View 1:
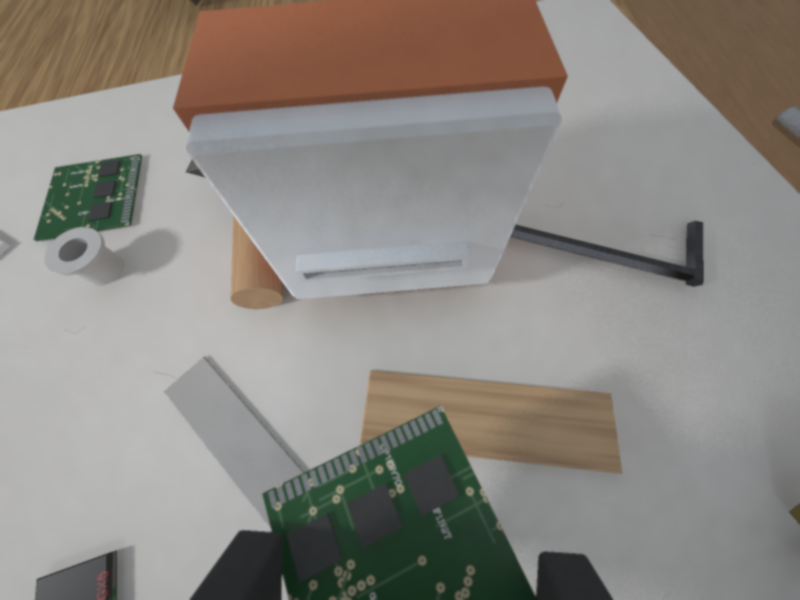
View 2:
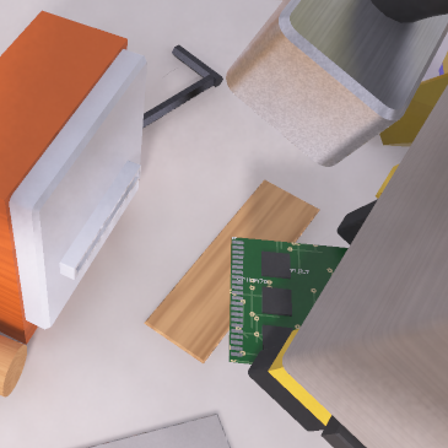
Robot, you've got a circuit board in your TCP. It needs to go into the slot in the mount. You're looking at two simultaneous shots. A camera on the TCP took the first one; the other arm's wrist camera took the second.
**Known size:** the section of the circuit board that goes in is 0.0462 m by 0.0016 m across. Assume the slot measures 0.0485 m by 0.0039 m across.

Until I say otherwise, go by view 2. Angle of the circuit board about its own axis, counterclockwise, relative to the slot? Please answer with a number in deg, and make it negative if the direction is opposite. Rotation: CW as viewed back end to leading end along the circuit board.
0.0

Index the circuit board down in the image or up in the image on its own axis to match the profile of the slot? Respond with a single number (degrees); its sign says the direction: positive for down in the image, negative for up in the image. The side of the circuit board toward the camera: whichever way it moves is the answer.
0.0

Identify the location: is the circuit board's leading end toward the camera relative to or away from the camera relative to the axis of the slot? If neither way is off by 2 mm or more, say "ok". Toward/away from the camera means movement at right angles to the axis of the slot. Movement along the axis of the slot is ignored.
Toward

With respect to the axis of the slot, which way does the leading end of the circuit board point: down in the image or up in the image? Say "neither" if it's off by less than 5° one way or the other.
Down

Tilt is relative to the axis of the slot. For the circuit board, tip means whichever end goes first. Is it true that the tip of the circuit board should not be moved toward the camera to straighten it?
Yes

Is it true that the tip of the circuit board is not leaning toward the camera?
No

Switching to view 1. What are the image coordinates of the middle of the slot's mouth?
(384, 269)

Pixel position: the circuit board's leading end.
(355, 447)

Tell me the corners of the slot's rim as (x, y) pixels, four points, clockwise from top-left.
(302, 273), (464, 259), (462, 266), (306, 279)

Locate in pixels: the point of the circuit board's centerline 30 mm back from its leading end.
(408, 590)

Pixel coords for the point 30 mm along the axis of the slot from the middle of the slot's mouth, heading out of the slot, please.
(390, 367)

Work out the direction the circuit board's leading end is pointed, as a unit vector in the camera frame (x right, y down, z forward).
[-0.42, -0.81, 0.40]

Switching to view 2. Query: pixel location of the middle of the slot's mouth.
(109, 220)

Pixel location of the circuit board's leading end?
(230, 295)

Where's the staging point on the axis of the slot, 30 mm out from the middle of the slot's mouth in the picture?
(187, 253)

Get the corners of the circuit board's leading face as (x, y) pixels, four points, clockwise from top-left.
(231, 237), (229, 358), (228, 360), (231, 240)

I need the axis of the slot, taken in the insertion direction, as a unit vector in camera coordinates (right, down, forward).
[-0.88, -0.36, 0.32]

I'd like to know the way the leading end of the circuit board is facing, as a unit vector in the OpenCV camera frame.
[-0.99, -0.09, 0.13]

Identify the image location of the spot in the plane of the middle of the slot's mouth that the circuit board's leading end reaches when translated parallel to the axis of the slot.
(96, 237)

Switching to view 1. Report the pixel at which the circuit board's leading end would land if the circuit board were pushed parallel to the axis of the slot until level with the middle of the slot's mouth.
(351, 270)
